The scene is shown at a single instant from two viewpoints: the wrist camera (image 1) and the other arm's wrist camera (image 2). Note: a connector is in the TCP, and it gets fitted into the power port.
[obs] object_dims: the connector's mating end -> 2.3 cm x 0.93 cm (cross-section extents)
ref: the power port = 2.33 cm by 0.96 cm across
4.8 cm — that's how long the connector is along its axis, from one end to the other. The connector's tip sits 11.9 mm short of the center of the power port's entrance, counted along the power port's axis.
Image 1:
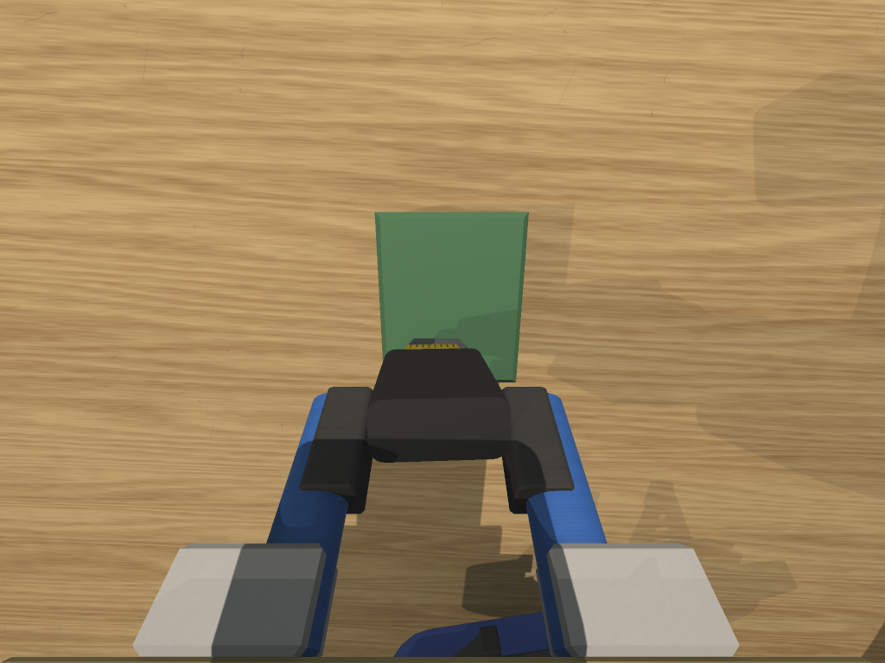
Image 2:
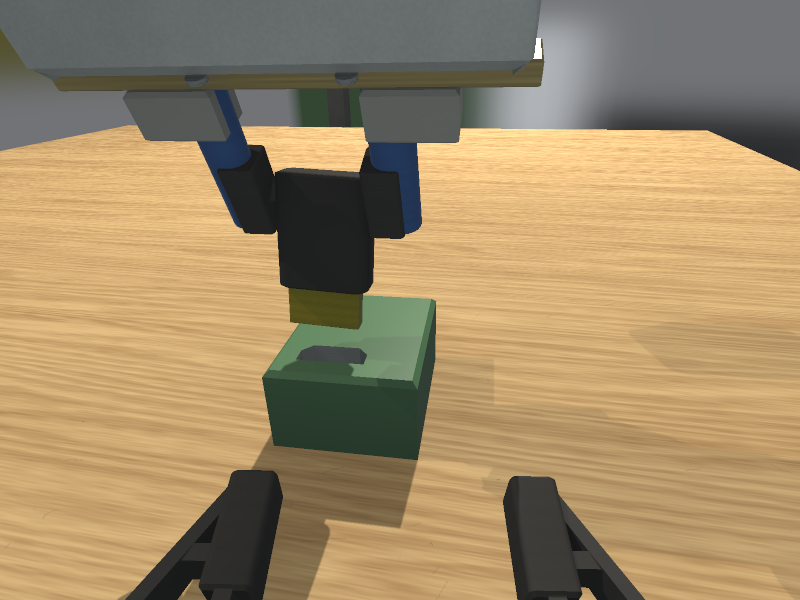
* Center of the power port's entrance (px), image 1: [436, 350]
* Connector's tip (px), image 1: [432, 357]
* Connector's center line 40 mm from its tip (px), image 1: [437, 411]
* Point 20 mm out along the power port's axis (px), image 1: [435, 372]
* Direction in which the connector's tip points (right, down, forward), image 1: [-0.05, -0.25, 0.97]
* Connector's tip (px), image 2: [328, 320]
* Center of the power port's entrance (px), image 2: [333, 354]
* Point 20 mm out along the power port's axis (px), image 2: [328, 301]
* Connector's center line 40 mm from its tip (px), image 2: [326, 200]
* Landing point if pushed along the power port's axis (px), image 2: [331, 350]
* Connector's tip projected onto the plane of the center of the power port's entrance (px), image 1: [432, 345]

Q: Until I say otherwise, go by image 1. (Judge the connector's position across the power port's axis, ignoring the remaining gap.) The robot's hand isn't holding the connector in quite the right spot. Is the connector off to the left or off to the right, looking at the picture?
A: It's off to the left.

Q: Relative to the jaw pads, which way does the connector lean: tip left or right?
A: Left

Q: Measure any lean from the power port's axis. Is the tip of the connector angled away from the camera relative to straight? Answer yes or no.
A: yes

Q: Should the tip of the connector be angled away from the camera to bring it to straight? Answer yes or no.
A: no

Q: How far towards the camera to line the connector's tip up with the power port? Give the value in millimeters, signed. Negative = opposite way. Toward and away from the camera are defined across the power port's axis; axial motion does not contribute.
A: -1.9

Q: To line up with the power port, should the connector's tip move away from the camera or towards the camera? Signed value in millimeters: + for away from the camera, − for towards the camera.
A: 1.9

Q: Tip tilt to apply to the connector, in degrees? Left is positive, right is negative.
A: -2.8°
